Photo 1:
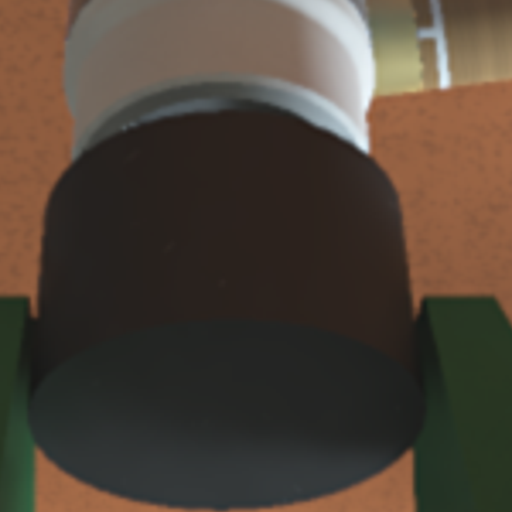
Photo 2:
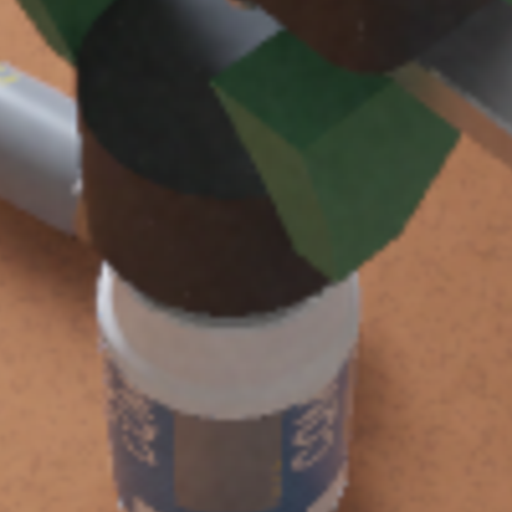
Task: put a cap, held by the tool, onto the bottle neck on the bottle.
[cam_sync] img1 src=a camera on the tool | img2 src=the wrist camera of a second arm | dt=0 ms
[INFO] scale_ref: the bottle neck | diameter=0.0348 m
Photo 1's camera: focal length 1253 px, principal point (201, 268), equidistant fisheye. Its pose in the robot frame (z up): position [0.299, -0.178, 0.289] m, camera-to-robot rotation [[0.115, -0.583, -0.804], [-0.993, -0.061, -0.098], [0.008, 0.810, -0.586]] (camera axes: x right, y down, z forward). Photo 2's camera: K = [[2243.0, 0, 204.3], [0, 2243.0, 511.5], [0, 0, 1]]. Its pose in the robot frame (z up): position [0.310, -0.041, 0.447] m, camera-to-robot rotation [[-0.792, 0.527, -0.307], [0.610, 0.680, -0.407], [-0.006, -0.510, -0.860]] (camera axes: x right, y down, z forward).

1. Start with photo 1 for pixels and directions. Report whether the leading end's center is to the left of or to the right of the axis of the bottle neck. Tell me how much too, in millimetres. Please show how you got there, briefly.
Leading end at (222, 230), bottle neck at (221, 182)
Gap along the axis ≈ 6.9 mm
Pushed straight on, it lands at (221, 182)
Its miss has a component of 0.7 px to the right
Scale that way ≈ 8.66 px/mm
Offset = 0.7 / 8.66 = 0.1 mm
Final answer: Right, 0.1 mm

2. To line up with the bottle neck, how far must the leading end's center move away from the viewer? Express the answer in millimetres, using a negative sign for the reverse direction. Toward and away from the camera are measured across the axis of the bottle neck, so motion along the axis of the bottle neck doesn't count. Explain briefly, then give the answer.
Photo 1: leading end at (222, 230), bottle neck at (221, 182)
Photo 2: leading end at (229, 199), bottle neck at (230, 230)
Let g be the gap along the axis, d the offset away from photo 1's camera, and s the offset to the right in photo 1
s ≈ 0.1 mm
In photo 1 it looks 5.3 mm out along the axis: 0.77 g + 0.64 d = 5.3
In photo 2 it looks -0.1 mm across the axis (right is positive): 0.69 d - 0.72 s = -0.1
Solving: g = 6.9 mm, d = 0.0 mm
Final answer: 0.0

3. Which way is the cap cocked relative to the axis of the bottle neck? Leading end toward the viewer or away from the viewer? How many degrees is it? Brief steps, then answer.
Leading end at (222, 230)
20 mm back along its center line: (226, 384)
If it were straight, that would be at (226, 384)
The difference has a component of 0.3 px away from the viewer
At about 4.93 px/mm, that's 0.3 / 4.93 = 0.1 mm
Its back end leans asin(0.1 / 20) = 0° that way
Final answer: 0 deg

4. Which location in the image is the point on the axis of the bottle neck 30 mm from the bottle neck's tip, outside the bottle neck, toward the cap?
(225, 410)

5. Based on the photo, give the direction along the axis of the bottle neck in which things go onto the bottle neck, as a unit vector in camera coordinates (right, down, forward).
[-0.01, -0.81, 0.59]

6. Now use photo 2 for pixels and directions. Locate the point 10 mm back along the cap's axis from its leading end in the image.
(230, 152)

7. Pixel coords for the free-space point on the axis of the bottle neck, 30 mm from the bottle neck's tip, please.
(231, 86)

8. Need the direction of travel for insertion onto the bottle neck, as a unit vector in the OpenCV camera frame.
[0.01, 0.51, 0.86]

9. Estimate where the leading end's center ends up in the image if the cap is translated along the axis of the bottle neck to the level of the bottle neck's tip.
(229, 230)
